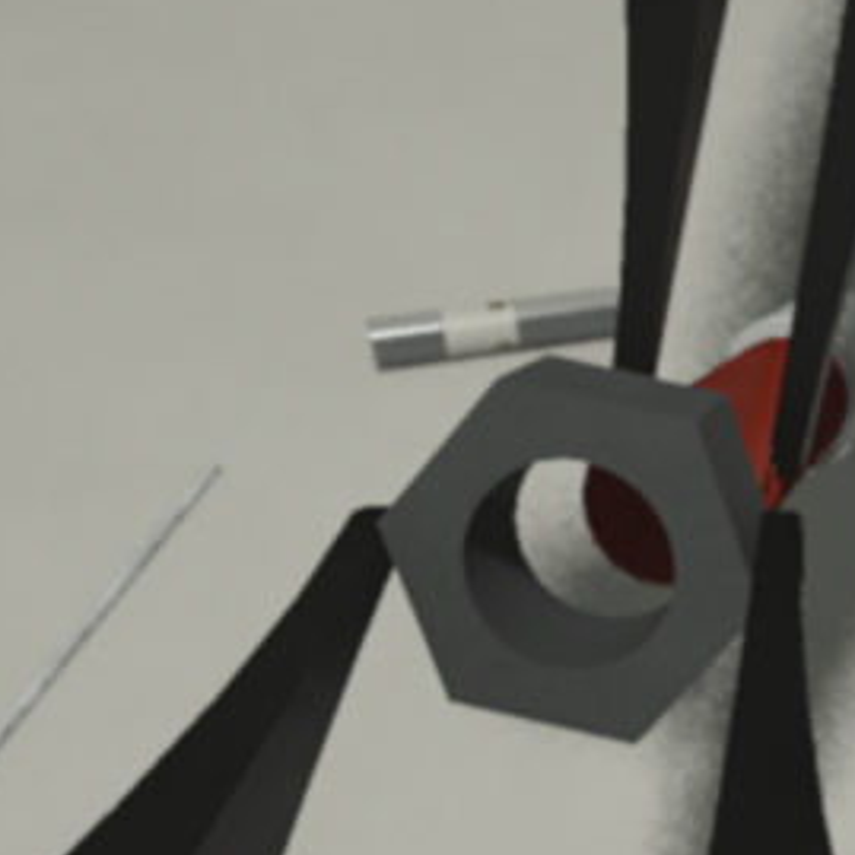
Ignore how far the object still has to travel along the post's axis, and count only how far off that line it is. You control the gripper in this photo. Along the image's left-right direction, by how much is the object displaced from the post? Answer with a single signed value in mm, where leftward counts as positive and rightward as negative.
+3.1 mm
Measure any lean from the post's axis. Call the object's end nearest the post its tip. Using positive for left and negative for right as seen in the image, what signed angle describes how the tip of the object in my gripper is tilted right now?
2°
